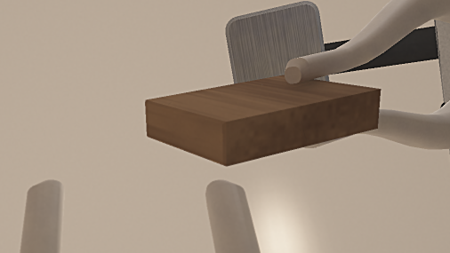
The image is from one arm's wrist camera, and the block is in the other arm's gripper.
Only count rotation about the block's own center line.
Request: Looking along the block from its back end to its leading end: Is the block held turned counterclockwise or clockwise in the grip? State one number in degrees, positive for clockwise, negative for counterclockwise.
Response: -12

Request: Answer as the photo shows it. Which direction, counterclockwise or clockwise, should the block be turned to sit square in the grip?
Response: Counterclockwise

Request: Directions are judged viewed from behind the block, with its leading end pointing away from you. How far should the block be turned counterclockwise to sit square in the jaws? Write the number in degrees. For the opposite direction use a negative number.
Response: -12
